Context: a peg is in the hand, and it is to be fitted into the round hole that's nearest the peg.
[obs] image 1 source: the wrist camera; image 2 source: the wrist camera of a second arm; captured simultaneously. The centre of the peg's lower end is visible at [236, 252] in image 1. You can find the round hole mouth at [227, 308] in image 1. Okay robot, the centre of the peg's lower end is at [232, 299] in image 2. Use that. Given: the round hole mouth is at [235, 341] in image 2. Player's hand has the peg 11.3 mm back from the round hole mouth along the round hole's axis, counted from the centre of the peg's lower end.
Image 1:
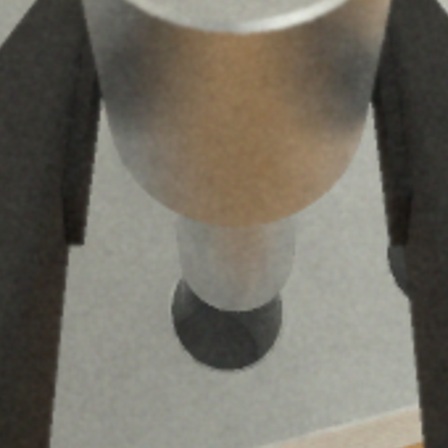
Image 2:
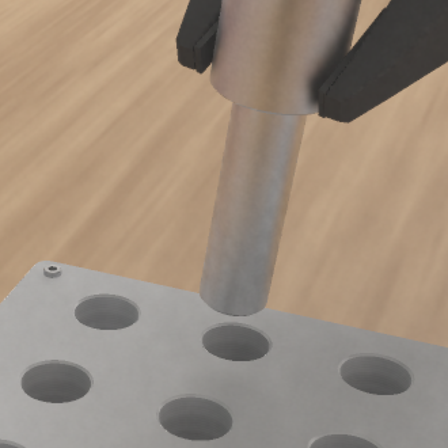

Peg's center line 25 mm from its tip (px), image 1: [236, 176]
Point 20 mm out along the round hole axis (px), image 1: [243, 259]
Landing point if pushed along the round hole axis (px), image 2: [227, 348]
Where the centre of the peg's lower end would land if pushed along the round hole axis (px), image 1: [228, 280]
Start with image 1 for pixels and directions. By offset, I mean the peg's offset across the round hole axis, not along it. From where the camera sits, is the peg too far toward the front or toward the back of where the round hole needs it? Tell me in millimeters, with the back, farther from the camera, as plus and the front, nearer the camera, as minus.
+3 mm
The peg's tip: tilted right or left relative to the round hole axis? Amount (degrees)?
5 deg right
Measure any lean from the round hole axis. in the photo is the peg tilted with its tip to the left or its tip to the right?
right
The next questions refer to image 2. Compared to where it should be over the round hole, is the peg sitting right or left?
left
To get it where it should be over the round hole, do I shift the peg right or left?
right
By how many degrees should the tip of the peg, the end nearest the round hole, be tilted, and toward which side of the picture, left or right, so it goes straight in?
5° to the right
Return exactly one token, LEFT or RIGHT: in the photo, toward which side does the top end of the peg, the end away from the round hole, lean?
RIGHT
